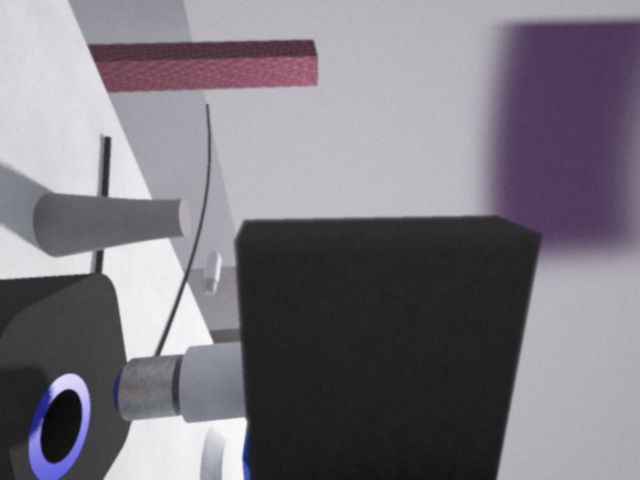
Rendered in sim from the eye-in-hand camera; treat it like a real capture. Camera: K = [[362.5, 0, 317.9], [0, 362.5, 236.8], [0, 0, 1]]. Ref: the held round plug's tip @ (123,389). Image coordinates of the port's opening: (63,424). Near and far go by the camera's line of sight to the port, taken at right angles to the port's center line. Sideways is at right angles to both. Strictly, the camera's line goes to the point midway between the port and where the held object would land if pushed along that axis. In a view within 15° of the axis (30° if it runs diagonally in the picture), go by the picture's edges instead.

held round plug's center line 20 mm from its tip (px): (218,380)
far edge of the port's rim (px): (81,421)
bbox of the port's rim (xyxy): [40, 388, 82, 463]
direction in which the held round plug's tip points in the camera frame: [-1.00, 0.06, -0.07]

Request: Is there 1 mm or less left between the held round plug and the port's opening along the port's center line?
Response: no
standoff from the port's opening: 9.4 mm
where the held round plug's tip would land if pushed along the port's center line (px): (77,393)

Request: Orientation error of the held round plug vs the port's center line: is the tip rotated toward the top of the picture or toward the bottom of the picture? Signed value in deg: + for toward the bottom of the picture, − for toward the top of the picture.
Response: 0

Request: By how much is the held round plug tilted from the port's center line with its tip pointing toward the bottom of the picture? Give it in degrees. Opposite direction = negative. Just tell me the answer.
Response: 0

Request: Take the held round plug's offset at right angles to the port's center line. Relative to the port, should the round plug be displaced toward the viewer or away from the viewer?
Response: Toward the viewer

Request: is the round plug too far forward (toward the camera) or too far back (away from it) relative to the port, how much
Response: too far back, 3.3 mm

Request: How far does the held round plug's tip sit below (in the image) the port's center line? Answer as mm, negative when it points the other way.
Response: -5.6
